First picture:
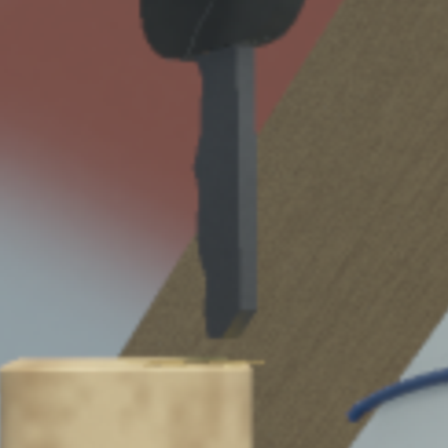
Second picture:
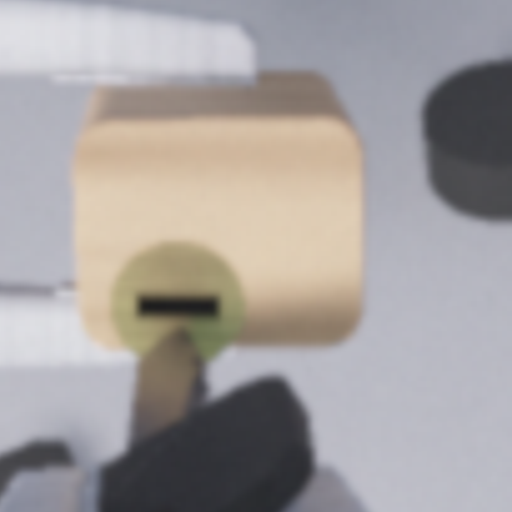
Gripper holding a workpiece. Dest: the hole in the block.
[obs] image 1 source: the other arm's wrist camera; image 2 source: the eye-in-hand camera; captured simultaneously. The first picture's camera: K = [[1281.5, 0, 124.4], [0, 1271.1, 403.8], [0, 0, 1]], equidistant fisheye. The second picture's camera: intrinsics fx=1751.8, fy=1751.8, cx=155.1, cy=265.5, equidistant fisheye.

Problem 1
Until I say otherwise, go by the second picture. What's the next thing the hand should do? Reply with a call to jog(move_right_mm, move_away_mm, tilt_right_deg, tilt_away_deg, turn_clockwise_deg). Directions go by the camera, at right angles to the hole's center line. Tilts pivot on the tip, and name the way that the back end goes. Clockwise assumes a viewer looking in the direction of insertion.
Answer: jog(-0.1, -3.0, 1, 0, 31)
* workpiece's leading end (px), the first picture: (223, 338)
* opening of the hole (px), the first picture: (195, 363)
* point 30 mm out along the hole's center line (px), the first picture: (193, 85)
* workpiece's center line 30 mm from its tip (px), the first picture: (220, 60)
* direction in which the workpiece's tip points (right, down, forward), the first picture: [0.01, 1.00, 0.08]
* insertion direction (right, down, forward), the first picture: [0.00, 1.00, 0.07]
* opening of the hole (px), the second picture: (177, 306)
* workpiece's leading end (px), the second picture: (178, 339)
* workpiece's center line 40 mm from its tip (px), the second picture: (169, 481)
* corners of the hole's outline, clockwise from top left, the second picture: (134, 294), (220, 292), (220, 317), (135, 319)
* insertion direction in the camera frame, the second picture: [0.01, -0.26, 0.96]
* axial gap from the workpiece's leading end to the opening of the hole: 2.7 mm
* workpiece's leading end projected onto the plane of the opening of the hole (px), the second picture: (178, 332)
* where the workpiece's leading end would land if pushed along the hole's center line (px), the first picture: (223, 363)
